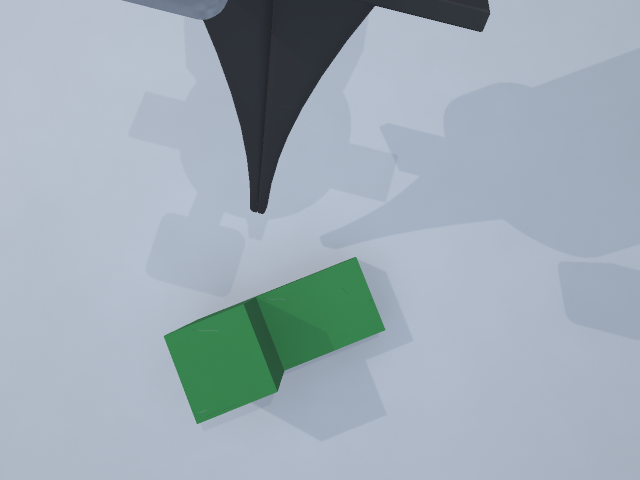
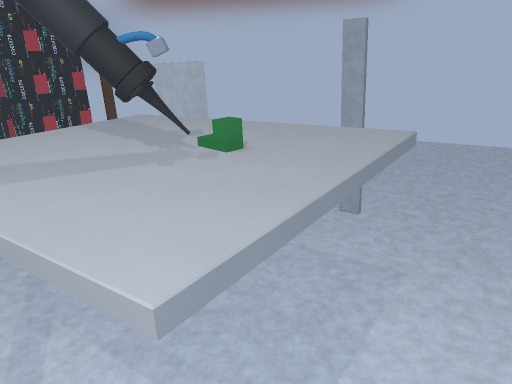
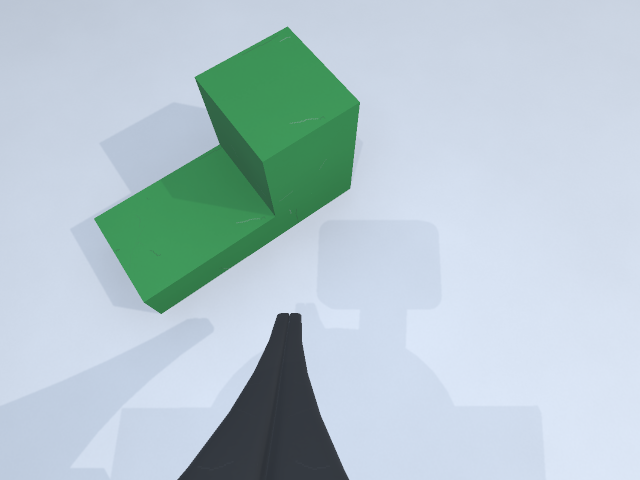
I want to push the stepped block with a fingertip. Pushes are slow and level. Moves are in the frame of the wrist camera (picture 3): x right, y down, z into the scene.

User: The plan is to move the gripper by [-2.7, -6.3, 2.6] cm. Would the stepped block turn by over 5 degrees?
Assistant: No

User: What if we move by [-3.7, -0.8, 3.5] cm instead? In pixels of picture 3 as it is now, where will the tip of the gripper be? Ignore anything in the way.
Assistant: [198, 282]

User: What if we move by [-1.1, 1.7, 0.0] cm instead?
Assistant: [253, 375]
